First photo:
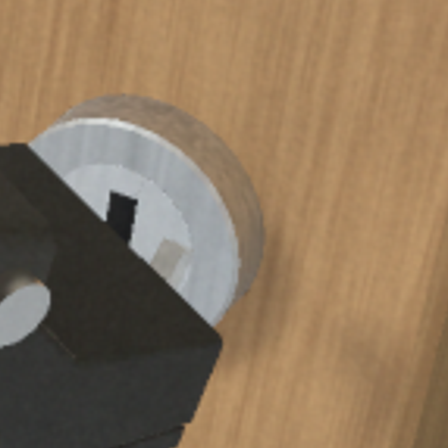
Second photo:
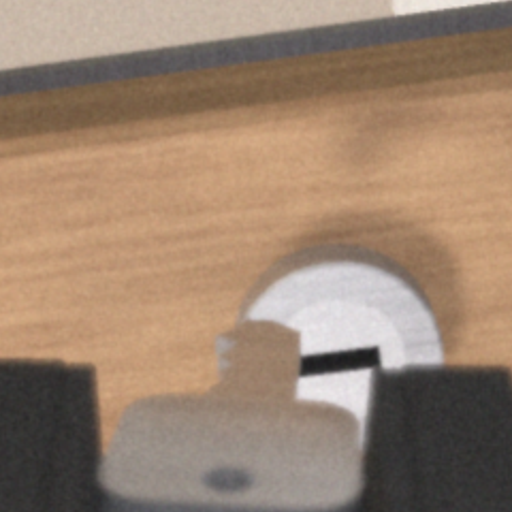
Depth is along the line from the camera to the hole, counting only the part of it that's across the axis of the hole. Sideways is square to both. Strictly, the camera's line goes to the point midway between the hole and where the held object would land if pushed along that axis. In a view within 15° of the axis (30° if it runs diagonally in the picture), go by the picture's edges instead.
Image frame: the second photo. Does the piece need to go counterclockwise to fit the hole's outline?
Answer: Yes
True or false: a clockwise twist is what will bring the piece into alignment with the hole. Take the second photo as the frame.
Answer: False
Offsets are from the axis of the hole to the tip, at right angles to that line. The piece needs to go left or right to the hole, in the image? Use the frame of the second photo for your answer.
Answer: Right
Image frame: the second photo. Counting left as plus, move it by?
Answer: -7.9 mm
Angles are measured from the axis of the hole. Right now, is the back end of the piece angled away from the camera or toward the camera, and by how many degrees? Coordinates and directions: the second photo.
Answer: Toward the camera, 6 degrees
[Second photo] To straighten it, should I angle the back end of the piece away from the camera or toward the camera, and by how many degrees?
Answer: Away from the camera, 6 degrees
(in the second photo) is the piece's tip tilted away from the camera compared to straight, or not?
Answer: yes
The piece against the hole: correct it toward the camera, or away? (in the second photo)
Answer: away
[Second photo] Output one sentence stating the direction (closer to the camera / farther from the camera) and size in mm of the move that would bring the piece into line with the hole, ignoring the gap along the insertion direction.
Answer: Move it 9.5 mm farther from the camera.
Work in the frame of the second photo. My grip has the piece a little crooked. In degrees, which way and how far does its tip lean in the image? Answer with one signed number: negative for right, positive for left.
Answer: -4°
